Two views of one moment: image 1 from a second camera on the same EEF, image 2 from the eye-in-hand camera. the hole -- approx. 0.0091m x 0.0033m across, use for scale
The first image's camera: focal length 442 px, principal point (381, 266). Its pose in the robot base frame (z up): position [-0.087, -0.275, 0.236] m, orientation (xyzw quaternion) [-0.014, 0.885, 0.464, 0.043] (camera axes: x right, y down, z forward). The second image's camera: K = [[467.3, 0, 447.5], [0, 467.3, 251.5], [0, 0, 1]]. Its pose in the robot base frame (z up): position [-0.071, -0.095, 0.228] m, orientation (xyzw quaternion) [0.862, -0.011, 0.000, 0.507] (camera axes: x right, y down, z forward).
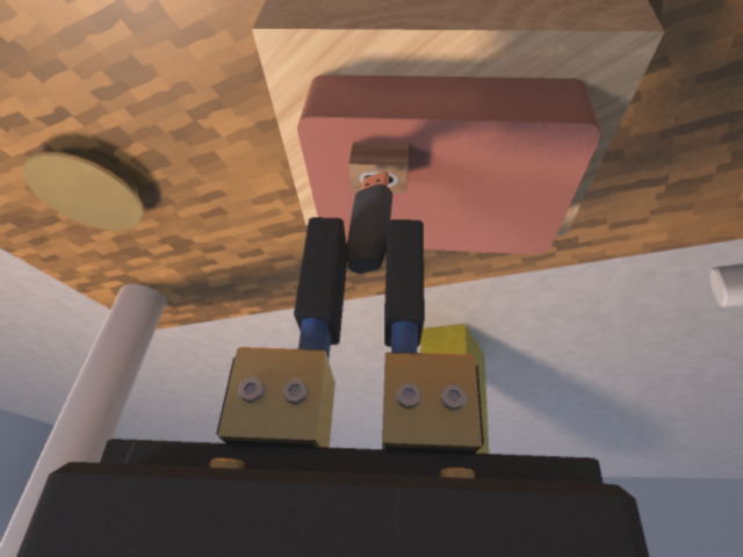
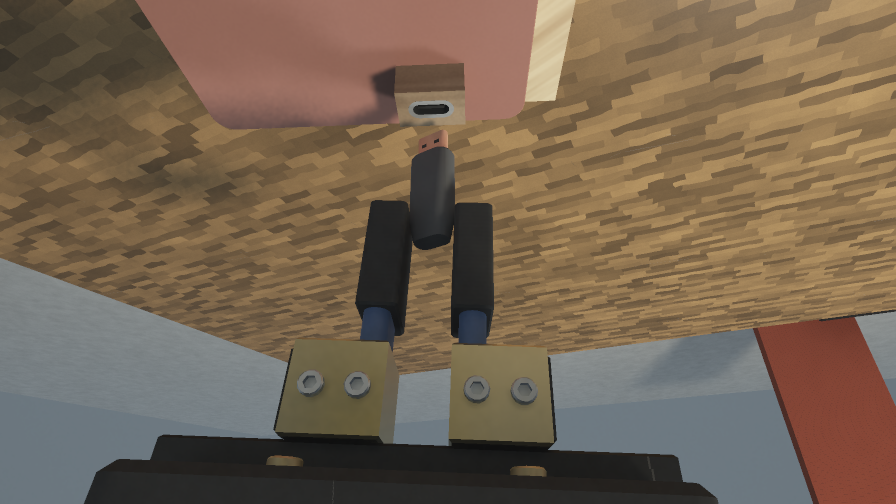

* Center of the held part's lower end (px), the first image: (375, 177)
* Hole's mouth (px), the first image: (378, 179)
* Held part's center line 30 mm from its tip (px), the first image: (365, 262)
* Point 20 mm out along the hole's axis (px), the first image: (371, 230)
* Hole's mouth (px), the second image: (431, 109)
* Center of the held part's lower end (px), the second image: (433, 136)
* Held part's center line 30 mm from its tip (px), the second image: (431, 237)
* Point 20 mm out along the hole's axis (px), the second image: (430, 172)
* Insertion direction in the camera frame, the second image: [-0.01, -0.87, 0.49]
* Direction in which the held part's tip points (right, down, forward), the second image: [-0.01, -0.88, 0.48]
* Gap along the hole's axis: 4.4 mm
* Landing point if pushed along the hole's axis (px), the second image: (433, 123)
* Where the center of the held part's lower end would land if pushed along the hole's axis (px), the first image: (377, 166)

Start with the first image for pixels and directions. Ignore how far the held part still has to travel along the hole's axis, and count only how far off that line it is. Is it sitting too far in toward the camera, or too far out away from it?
Too far in toward the camera

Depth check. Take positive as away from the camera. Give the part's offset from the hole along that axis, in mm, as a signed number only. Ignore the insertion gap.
-5.0

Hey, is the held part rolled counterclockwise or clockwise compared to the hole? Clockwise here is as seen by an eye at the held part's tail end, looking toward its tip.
Counterclockwise

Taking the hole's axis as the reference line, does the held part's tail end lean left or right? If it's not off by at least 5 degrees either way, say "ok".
ok

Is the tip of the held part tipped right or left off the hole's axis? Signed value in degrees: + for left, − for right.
0

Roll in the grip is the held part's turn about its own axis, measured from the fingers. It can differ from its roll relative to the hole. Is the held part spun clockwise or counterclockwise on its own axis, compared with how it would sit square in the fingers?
Counterclockwise

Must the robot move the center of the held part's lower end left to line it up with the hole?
No

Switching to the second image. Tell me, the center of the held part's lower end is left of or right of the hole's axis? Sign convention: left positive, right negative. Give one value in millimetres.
-0.5

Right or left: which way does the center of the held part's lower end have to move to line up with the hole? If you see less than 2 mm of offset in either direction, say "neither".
neither
